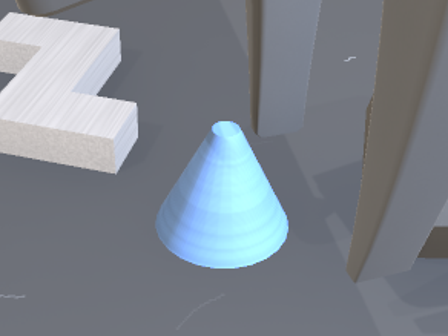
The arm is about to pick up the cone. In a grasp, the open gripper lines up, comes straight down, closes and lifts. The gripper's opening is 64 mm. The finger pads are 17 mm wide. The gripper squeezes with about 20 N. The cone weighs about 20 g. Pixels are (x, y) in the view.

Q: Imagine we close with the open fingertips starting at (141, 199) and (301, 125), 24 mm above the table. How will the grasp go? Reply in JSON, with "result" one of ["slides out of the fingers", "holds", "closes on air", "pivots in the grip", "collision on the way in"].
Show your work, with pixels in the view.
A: Way in: clear.
The fingers overlap it by 13 mm from their tips.
Width at the pads: 20 mm
Once gripped, the pads press on it about 25° from head-on.
Weight: about 20 g
Center of mass: (223, 195), 1 mm horizontally from the middle of where it's gripped
The pads can hold that.
Answer: {"result": "holds"}
